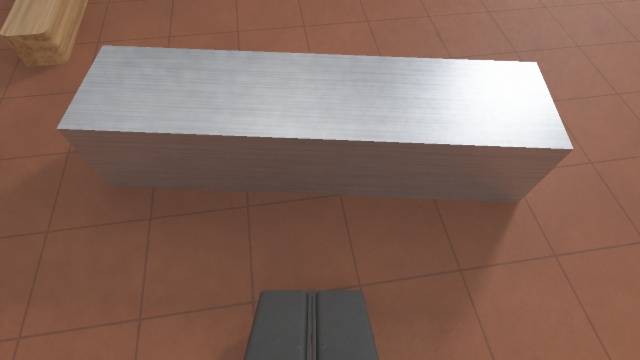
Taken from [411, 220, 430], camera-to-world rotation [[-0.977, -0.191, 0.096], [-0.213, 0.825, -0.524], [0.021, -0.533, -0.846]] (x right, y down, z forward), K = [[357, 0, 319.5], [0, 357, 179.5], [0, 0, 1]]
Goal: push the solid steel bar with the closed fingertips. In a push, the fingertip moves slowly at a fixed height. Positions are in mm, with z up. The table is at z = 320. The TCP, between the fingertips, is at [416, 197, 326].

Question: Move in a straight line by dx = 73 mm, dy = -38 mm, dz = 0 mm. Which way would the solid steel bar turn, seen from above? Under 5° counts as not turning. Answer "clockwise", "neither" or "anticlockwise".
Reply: clockwise
